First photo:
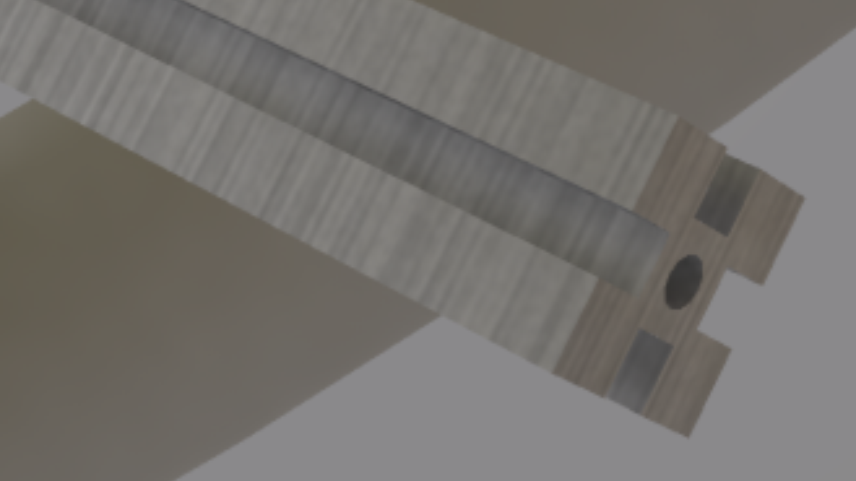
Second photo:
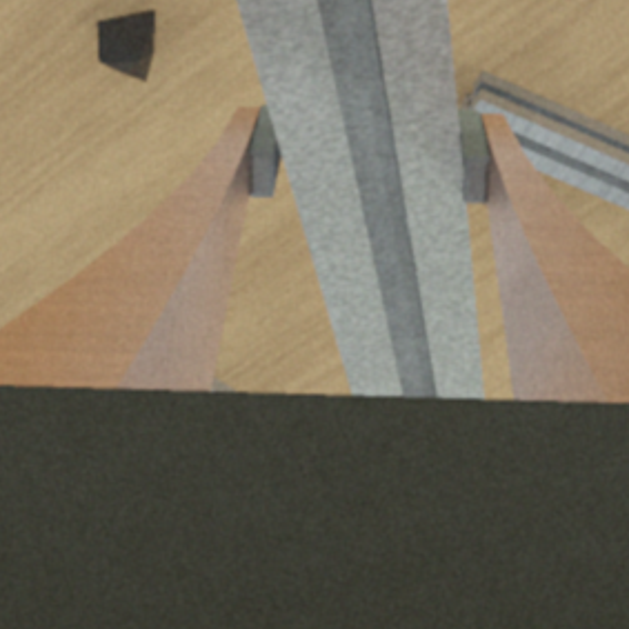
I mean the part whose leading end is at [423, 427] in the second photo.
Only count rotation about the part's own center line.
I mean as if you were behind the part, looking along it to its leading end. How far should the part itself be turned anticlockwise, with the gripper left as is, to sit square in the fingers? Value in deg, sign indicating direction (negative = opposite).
-13

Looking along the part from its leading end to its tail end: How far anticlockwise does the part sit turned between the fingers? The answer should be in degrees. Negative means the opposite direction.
-13

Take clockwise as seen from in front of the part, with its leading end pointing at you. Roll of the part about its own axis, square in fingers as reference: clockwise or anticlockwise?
Clockwise
